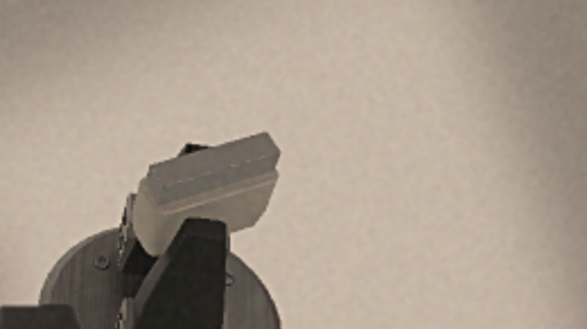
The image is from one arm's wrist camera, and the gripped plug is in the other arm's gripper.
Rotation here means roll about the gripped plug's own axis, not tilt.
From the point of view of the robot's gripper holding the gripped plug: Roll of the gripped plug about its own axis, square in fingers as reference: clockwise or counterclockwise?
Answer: clockwise
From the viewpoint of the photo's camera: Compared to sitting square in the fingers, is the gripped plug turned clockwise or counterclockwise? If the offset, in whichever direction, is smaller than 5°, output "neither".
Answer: counterclockwise
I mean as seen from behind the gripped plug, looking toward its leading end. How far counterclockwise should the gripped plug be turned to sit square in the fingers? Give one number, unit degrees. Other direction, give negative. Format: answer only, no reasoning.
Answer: 29
